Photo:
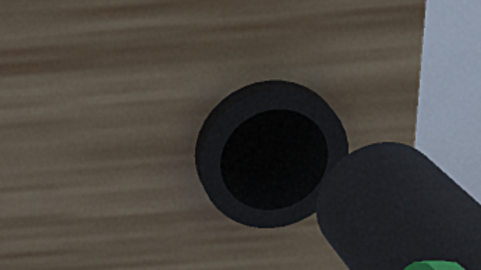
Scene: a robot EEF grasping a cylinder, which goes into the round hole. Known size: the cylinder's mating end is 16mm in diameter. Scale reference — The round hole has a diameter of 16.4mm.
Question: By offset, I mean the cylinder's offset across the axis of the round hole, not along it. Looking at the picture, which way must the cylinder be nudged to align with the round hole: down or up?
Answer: Down

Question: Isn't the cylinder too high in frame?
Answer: Yes

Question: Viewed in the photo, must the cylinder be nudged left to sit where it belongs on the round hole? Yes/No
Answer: Yes

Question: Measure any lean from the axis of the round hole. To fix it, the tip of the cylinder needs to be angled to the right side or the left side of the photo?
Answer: It needs to be angled to the right side.
